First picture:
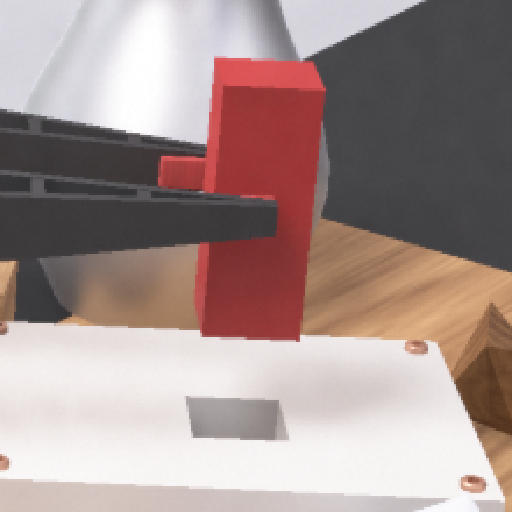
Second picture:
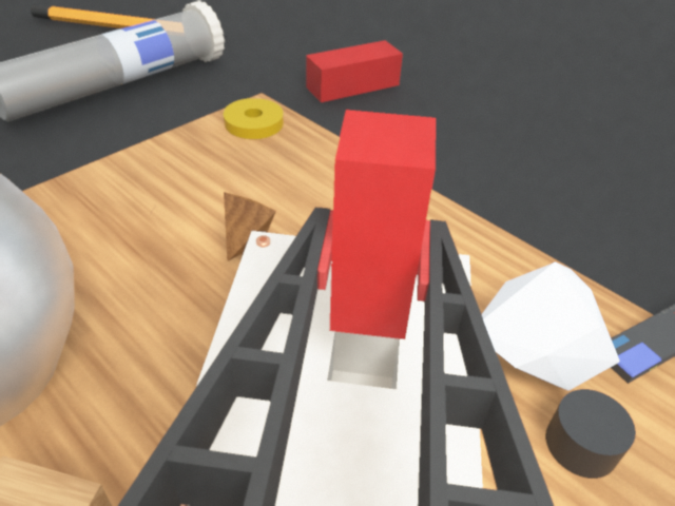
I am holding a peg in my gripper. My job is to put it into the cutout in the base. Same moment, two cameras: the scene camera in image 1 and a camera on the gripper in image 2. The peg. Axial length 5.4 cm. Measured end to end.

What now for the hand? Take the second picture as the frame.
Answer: It's lined up and straight, so slide it straight in.
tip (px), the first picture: (245, 320)
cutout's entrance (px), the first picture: (236, 418)
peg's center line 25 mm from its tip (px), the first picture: (256, 207)
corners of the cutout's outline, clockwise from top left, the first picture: (184, 396), (278, 400), (289, 441), (192, 437)
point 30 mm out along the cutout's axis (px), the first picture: (248, 286)
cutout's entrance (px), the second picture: (364, 356)
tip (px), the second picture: (370, 307)
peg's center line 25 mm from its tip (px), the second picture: (377, 238)
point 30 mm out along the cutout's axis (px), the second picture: (372, 287)
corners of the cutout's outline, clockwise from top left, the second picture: (335, 326), (400, 334), (396, 389), (326, 380)
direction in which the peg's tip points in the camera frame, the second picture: [-0.03, 0.73, 0.68]
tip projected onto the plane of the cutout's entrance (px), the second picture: (364, 356)
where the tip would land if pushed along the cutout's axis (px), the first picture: (236, 418)
